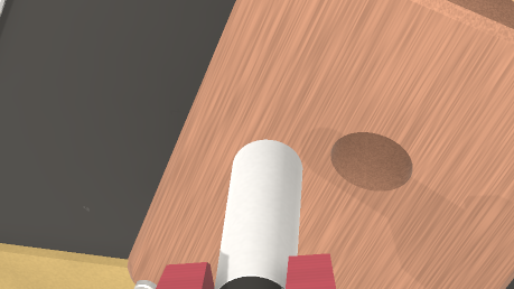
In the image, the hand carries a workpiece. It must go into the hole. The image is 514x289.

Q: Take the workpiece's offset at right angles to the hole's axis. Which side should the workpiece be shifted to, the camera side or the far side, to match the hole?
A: The far side, 5.9 mm.

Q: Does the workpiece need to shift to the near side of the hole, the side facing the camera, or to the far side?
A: far

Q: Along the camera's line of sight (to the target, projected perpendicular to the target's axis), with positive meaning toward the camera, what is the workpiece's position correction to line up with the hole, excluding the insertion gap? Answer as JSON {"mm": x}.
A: {"mm": -5.9}

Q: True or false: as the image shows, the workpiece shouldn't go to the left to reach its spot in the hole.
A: True

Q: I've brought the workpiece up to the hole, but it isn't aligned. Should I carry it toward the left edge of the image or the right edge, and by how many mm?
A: The right edge, 15.0 mm

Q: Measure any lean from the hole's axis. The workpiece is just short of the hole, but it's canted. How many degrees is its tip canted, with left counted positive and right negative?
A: +9°

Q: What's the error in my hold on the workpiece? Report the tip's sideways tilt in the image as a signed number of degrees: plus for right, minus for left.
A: -9°

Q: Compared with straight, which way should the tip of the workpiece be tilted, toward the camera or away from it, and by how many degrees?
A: Toward the camera, 15°

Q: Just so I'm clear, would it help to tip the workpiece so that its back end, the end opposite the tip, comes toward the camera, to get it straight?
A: No
